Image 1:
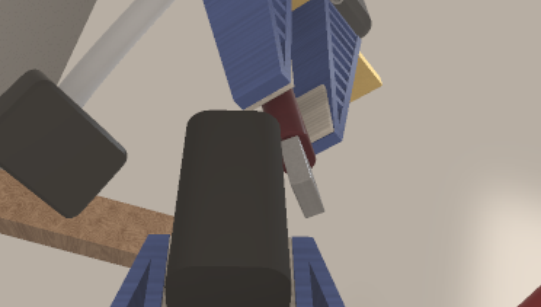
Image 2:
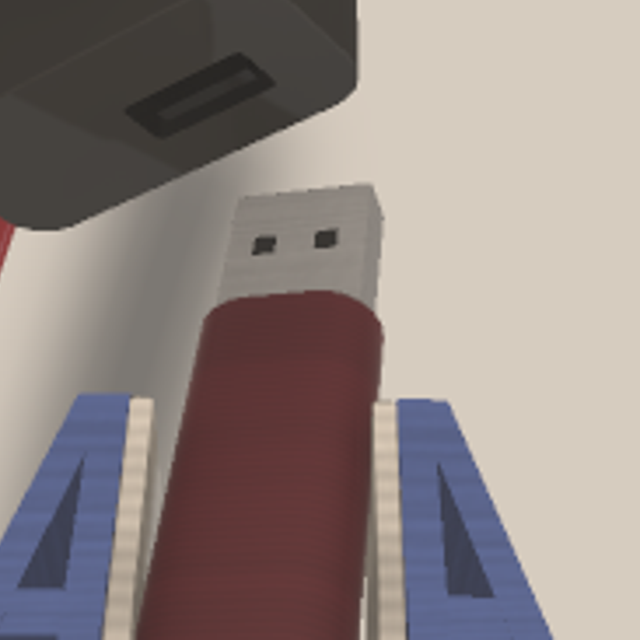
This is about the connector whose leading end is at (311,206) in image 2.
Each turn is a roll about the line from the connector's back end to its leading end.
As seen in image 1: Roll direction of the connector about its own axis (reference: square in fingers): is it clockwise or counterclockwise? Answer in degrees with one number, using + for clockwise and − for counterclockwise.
18

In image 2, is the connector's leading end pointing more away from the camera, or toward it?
away
